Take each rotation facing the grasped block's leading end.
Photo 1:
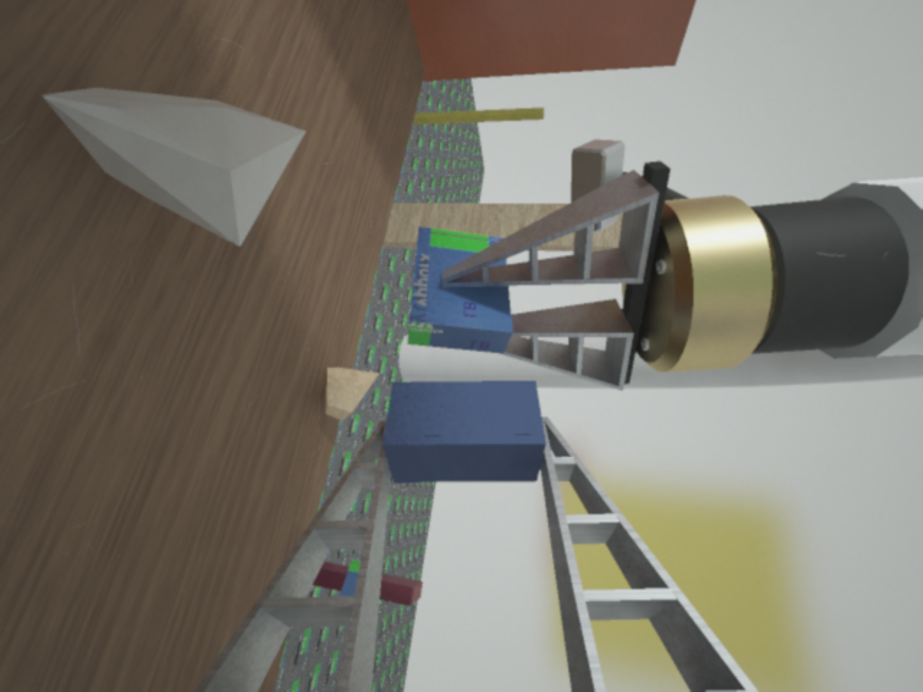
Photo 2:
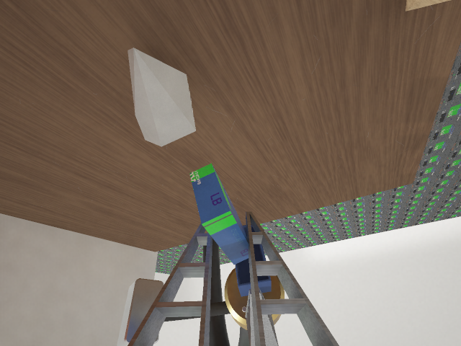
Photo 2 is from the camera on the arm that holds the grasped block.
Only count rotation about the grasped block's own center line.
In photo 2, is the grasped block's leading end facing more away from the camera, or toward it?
Away
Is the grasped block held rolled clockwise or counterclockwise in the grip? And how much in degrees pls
Clockwise, 16.7°
